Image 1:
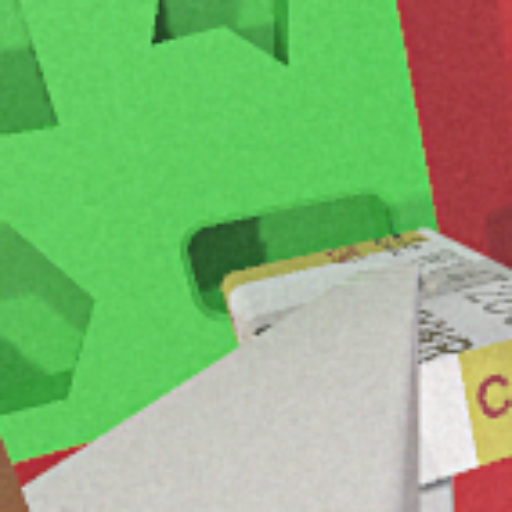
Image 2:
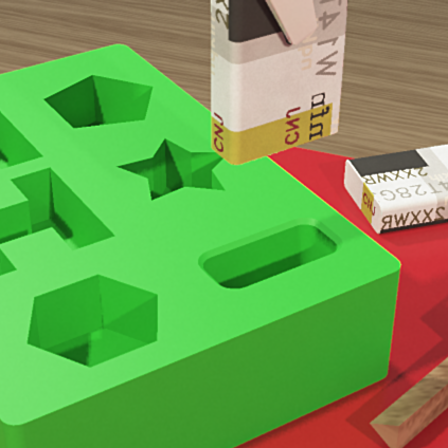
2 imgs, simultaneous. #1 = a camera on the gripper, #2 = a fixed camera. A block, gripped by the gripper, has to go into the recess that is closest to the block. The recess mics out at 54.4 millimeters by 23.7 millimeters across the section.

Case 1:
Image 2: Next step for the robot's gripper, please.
It's lined up and straight, so slide it straight in.
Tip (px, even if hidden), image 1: (339, 287)
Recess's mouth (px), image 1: (298, 253)
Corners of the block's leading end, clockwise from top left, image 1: (220, 276), (433, 227), (446, 296), (240, 349)
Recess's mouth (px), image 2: (271, 251)
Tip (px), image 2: (275, 139)
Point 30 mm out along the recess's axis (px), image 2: (273, 188)
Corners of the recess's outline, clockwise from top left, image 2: (196, 258), (309, 217), (344, 245), (229, 289)
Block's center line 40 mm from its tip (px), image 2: (279, 39)
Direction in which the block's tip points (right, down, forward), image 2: [0.00, 0.81, 0.59]
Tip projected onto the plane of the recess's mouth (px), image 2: (271, 249)
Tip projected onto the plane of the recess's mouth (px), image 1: (301, 248)
